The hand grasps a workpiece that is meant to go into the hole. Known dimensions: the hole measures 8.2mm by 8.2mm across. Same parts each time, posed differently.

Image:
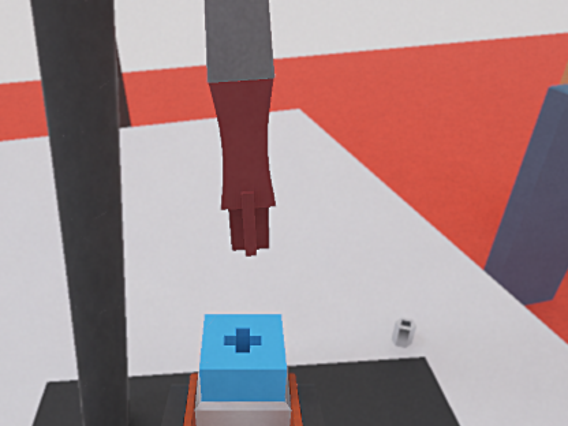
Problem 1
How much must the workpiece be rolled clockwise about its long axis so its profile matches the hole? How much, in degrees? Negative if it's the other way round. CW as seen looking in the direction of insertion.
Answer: +1
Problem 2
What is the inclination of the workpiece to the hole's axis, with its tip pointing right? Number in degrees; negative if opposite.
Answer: +4
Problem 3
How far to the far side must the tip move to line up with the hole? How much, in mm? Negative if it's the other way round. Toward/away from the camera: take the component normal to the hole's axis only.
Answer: -0.1
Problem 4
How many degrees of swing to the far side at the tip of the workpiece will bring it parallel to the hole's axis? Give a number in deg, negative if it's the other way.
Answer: +3
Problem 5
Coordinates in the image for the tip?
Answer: (250, 247)
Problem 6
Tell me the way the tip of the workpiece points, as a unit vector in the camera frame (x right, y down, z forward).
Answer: [0.06, 0.79, 0.61]

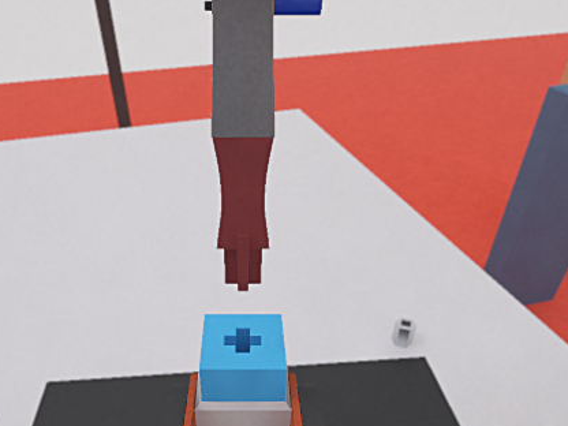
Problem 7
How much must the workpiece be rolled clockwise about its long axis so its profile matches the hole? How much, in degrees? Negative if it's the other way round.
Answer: 0
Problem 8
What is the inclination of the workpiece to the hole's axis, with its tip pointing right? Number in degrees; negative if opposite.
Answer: 0
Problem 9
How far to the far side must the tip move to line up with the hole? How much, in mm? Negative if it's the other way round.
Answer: 0.0
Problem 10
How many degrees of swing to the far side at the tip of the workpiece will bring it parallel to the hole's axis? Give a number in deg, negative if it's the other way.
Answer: 0
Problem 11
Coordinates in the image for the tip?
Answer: (243, 281)
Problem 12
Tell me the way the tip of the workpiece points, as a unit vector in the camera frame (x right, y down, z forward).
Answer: [0.00, 0.76, 0.65]

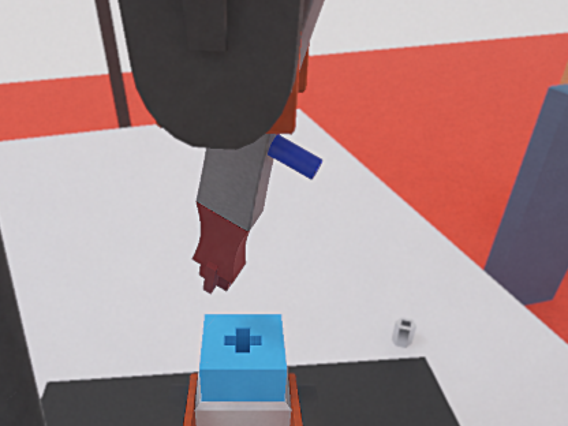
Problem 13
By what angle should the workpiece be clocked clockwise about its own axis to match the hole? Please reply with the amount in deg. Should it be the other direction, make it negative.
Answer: -28
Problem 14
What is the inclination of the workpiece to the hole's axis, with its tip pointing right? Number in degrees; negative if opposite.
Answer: -7
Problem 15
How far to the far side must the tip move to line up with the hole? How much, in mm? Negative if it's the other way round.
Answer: -7.6
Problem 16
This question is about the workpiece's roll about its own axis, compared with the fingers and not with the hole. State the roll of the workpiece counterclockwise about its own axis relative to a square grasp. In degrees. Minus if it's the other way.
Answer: -15
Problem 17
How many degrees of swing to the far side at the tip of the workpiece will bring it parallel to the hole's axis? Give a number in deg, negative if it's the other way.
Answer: -31
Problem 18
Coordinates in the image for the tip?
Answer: (215, 280)
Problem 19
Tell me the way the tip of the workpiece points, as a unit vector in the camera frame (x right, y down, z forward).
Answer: [-0.14, 0.33, 0.93]

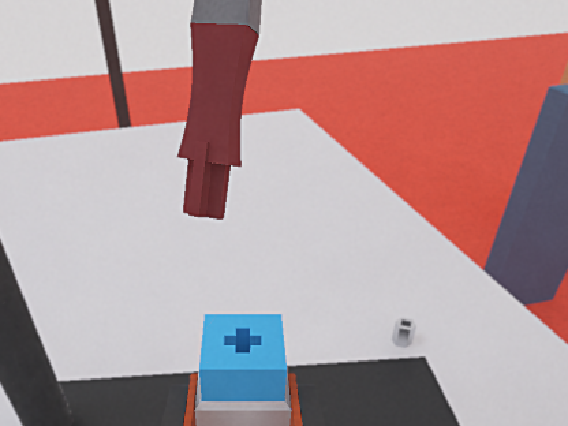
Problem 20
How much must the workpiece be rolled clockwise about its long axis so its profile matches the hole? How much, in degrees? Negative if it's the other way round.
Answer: -25
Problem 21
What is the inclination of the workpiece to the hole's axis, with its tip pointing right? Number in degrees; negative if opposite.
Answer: -9
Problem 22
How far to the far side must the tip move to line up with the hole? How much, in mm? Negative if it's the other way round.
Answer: +1.6
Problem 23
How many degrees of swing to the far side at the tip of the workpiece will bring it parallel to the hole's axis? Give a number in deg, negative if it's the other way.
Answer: +22
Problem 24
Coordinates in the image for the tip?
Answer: (203, 216)
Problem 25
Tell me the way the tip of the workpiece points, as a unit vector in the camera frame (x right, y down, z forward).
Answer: [-0.14, 0.94, 0.30]
